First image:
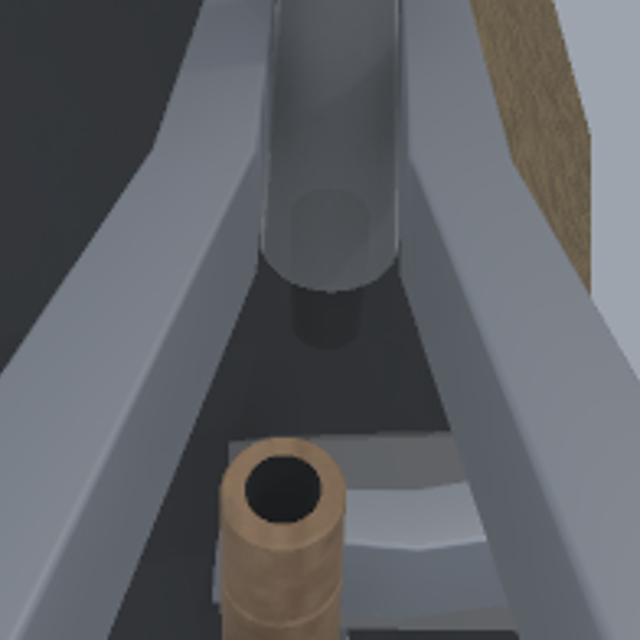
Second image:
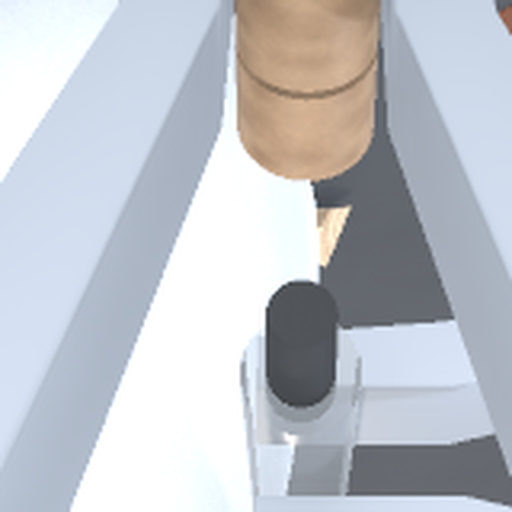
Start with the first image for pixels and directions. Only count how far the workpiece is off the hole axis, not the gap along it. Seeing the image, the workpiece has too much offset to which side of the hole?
The right
